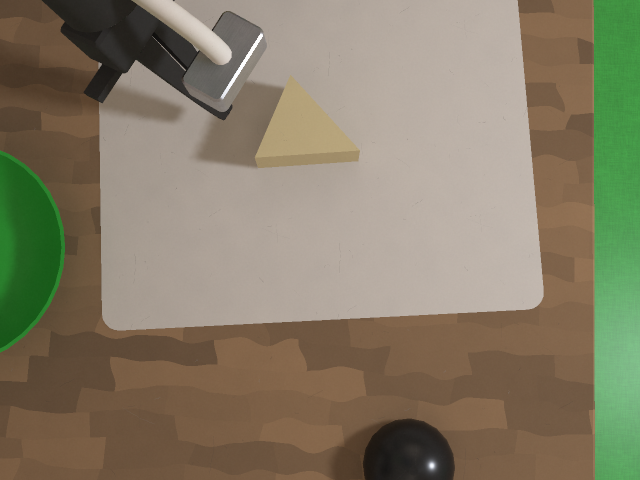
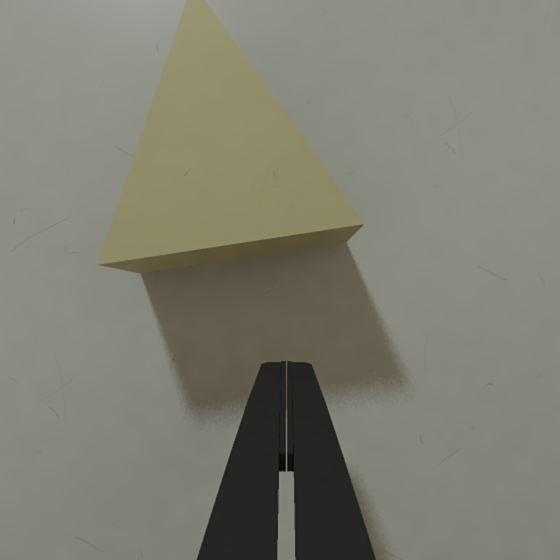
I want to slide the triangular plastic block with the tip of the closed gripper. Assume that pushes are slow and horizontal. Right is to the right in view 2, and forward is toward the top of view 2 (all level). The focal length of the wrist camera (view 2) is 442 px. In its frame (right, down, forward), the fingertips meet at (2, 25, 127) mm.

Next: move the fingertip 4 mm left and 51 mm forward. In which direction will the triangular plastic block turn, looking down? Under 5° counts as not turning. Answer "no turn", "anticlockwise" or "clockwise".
anticlockwise

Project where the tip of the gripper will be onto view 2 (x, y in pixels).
(272, 192)

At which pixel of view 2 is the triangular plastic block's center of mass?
(226, 174)
